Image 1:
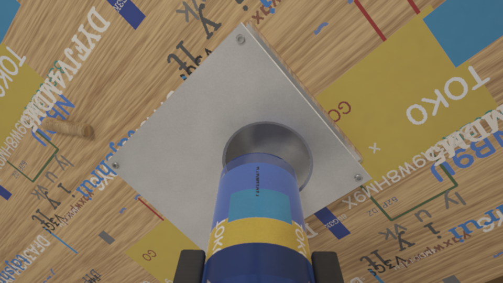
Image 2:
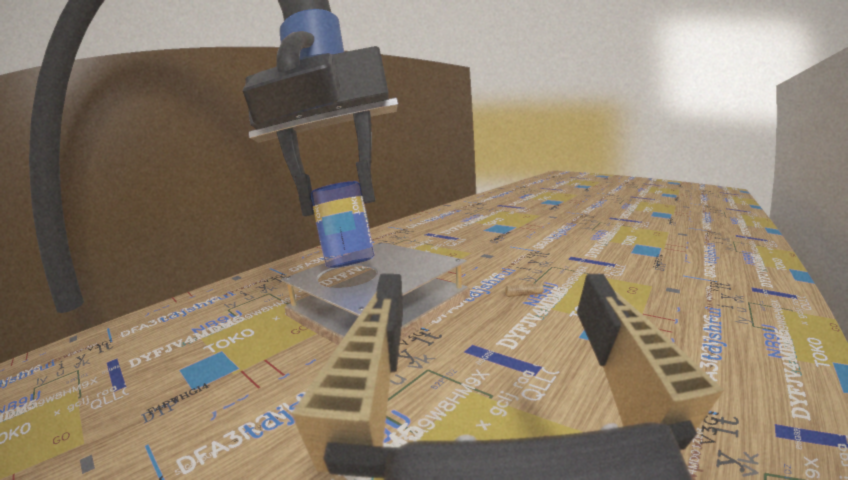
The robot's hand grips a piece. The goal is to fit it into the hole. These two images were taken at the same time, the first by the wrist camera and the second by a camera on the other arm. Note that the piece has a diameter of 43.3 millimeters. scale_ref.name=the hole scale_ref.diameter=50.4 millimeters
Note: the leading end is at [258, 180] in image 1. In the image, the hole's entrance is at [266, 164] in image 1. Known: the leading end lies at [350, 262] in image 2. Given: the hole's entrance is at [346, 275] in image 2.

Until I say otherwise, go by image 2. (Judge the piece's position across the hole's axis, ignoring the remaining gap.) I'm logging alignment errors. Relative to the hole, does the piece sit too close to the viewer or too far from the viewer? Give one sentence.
It sits too far from the viewer.
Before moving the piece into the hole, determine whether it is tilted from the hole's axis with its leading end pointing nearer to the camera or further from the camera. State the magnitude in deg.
nearer, 14°
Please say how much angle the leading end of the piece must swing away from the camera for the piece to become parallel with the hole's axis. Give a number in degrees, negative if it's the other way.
14
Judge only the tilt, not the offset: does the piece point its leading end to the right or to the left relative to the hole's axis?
right
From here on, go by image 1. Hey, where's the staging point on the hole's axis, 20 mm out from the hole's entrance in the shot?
[263, 182]
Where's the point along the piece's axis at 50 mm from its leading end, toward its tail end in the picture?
[258, 266]
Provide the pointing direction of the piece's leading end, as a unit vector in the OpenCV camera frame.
[0.02, -0.59, 0.81]
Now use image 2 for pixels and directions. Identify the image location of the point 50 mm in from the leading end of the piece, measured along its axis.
[338, 205]
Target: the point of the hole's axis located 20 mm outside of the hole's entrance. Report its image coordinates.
[343, 252]
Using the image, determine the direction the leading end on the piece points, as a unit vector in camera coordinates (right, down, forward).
[0.20, 0.98, 0.07]
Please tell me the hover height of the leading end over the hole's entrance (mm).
8.7 mm
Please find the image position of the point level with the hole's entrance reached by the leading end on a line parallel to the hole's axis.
[351, 272]
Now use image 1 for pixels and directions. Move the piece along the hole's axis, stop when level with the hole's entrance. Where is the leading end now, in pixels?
[259, 172]
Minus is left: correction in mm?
3.1 mm
